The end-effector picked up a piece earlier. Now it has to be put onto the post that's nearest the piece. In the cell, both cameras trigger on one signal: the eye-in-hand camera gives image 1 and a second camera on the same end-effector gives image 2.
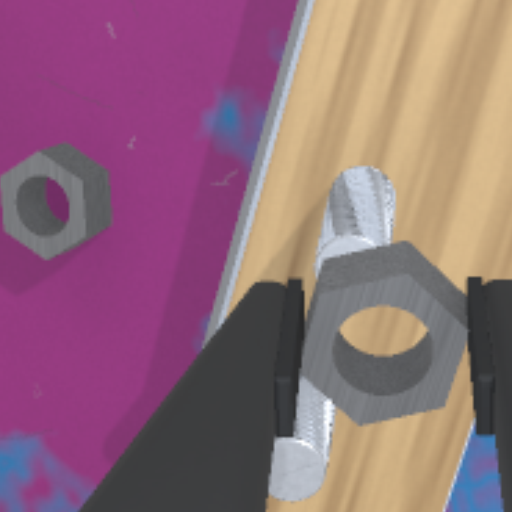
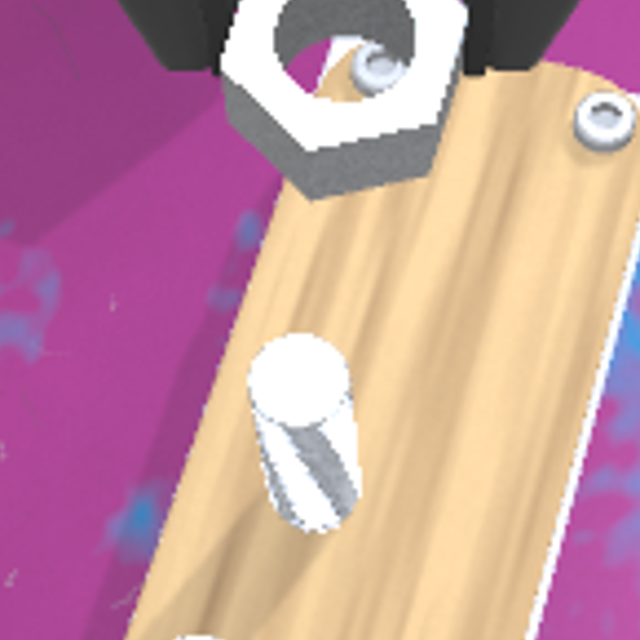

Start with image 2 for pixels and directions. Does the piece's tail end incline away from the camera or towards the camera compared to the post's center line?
Towards

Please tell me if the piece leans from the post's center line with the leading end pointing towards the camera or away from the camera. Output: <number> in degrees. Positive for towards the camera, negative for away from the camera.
-4

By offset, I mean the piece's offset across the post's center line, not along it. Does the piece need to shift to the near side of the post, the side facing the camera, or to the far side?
near

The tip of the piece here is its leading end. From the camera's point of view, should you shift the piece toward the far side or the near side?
The near side

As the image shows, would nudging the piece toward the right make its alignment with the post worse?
Yes

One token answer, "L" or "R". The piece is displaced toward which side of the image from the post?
R
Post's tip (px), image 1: (351,270)
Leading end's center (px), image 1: (383,313)
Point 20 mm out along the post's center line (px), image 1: (338,352)
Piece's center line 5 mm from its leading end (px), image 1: (383,340)
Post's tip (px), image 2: (298,379)
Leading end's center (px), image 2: (345,97)
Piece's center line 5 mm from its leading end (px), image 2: (345,54)
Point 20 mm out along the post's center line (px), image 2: (278,249)
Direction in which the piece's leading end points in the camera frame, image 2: [0.00, 0.27, 0.96]
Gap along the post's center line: 26.4 mm
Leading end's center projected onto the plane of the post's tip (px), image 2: (358,296)
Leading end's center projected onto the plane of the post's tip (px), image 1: (393,209)

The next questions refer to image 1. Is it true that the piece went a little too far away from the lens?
No

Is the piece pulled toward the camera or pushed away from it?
pulled
